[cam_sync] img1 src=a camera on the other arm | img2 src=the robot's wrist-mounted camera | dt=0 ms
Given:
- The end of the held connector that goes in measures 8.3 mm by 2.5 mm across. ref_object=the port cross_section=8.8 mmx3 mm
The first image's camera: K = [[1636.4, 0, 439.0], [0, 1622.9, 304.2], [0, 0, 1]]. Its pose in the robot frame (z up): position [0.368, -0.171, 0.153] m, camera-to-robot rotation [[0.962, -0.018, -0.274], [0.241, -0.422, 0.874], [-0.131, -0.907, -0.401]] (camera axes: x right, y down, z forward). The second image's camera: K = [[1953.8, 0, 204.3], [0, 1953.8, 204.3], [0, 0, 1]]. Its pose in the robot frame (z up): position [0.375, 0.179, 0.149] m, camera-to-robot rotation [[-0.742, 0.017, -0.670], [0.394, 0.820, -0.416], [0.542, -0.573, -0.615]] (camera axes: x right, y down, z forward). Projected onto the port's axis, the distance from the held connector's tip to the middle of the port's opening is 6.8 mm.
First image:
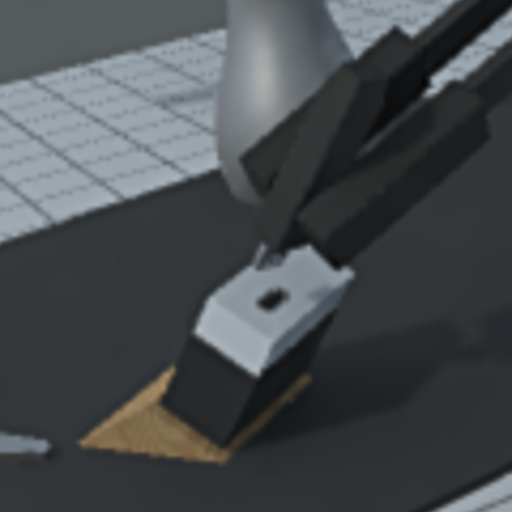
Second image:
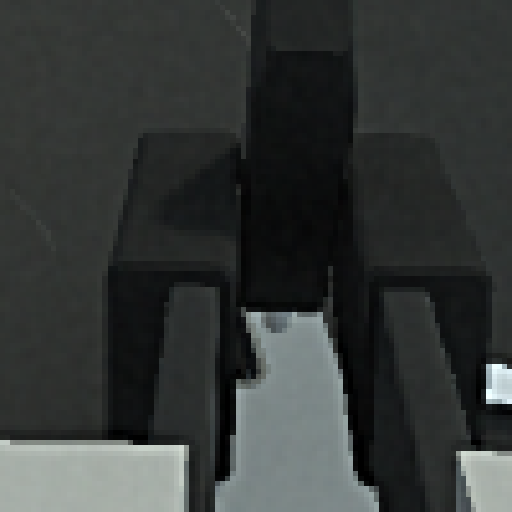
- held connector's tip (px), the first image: (267, 265)
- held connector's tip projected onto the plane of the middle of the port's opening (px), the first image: (256, 289)
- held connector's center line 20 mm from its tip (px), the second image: (289, 191)
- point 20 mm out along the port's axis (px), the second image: (238, 232)

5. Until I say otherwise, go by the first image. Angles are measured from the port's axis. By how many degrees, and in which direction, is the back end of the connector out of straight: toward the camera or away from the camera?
4.6°, away from the camera

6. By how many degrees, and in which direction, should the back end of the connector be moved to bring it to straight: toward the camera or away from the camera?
4.6°, toward the camera

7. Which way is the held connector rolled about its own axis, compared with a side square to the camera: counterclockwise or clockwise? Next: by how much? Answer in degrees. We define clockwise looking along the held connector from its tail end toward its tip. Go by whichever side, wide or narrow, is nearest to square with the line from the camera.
Hard to tell from this view: somewhere between 60.0 deg clockwise and 20.0 deg clockwise. I'd look again from closer, or from another side.

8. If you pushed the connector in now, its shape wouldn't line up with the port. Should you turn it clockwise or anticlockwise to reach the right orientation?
Turn it anticlockwise.
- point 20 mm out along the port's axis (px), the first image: (307, 227)
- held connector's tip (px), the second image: (277, 294)

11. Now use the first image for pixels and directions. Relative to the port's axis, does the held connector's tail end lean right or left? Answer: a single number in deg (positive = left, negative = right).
-1.1

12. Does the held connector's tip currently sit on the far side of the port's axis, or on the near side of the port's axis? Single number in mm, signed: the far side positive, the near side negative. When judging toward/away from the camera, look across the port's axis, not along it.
1
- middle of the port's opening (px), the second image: (236, 343)
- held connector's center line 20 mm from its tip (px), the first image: (306, 187)
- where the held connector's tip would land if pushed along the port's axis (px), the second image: (275, 329)
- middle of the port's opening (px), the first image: (273, 299)
